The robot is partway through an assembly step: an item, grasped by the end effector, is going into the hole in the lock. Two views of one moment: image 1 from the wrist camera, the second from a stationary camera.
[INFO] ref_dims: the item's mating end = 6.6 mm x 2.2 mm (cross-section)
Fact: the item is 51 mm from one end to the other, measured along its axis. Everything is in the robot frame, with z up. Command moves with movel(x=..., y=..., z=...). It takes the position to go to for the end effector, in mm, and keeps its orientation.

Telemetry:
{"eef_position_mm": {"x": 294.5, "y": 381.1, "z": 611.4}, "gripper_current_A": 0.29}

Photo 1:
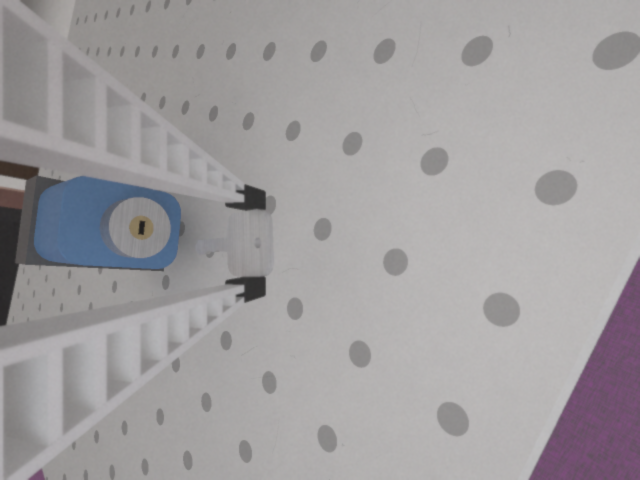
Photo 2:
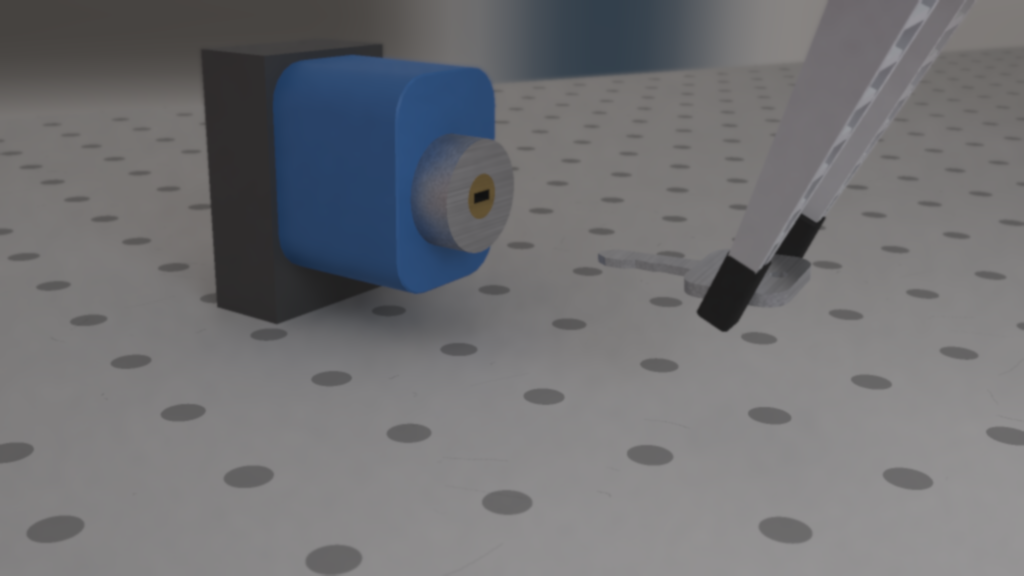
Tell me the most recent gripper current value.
0.29 A
